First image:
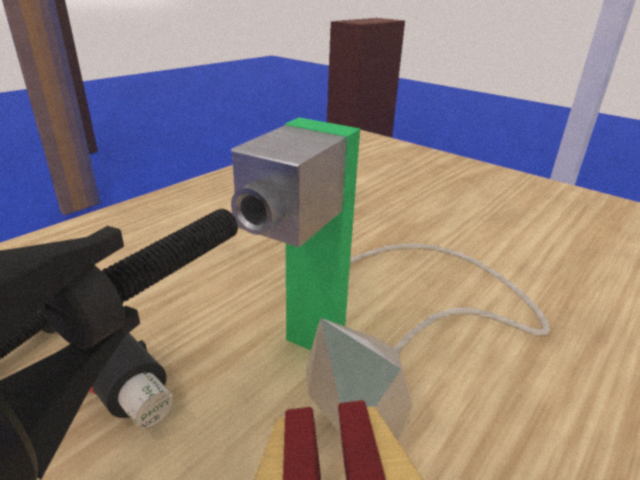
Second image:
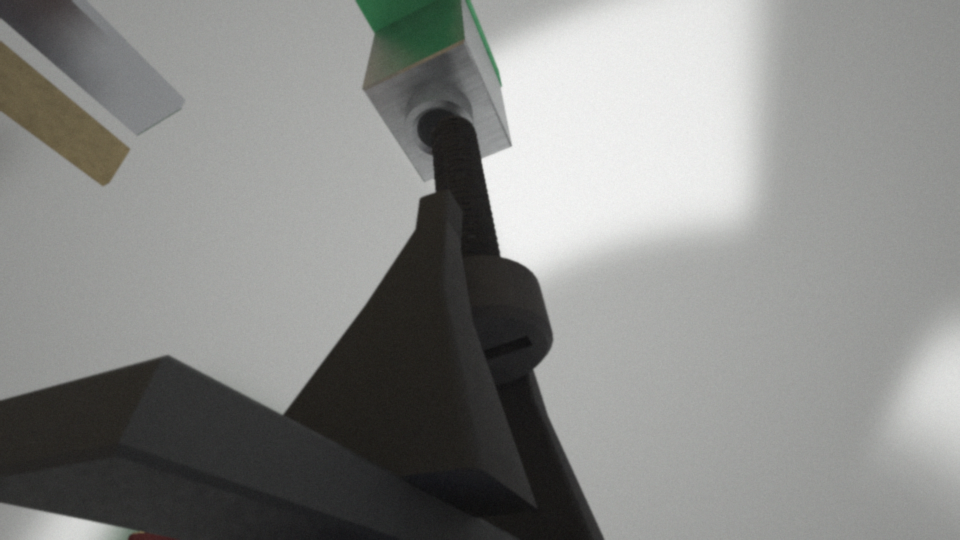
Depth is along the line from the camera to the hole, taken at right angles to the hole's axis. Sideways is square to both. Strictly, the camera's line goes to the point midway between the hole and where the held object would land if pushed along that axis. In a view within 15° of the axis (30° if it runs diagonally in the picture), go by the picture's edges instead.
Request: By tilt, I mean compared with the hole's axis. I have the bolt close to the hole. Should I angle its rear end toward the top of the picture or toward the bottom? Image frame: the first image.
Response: Bottom

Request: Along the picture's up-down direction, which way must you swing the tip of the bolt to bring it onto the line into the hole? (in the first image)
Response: Upward

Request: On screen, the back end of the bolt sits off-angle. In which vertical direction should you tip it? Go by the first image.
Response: Down

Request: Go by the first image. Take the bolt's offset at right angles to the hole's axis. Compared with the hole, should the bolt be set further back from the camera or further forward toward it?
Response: Further forward

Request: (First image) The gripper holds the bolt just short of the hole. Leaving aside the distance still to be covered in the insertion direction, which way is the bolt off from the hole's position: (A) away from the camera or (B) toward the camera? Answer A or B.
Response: A

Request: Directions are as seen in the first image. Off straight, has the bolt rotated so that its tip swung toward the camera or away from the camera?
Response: Toward the camera

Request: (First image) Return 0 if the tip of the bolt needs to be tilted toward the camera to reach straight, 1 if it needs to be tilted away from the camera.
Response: 1
